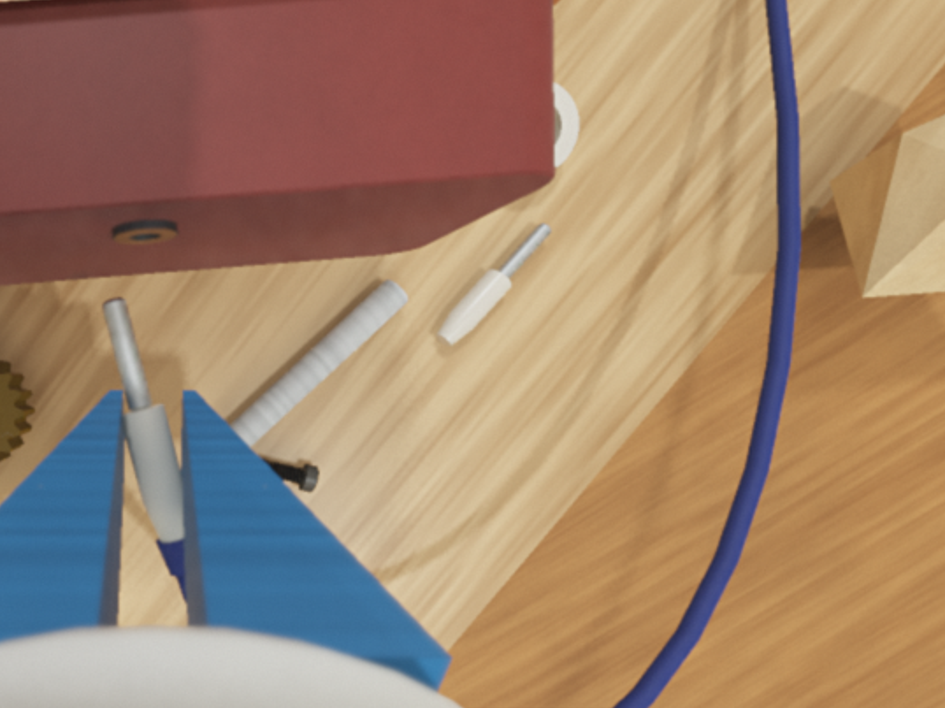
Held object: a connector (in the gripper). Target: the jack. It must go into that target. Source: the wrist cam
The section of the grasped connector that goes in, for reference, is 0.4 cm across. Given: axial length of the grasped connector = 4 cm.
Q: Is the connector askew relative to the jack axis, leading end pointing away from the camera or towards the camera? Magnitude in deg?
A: 1° towards
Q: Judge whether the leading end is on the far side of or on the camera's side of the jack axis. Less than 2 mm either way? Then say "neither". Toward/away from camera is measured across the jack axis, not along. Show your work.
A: Leading end at (112, 299), jack at (145, 236)
Gap along the axis ≈ 7.1 mm
Pushed straight in, it lands at (108, 253)
Its miss has a component of 14.0 px away from the camera
Scale that way ≈ 1.39 px/mm
Offset = 14.0 / 1.39 = 10.1 mm
So: Far side
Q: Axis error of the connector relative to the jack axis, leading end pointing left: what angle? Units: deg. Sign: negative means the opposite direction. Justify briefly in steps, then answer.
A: Leading end at (112, 299)
30 mm back along its center line: (160, 481)
If it were straight, that would be at (128, 486)
The difference has a component of 32.2 px right
At about 6.13 px/mm, that's 32.2 / 6.13 = 5.3 mm
Its tail end leans asin(5.3 / 30) = 10° that way, so its leading end points left
So: 10
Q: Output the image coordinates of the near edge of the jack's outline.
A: (145, 233)
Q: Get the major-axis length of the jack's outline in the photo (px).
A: 32
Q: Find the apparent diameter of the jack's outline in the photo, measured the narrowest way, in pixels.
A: 7
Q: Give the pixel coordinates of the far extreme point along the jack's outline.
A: (145, 240)
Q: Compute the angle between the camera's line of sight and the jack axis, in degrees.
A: 78
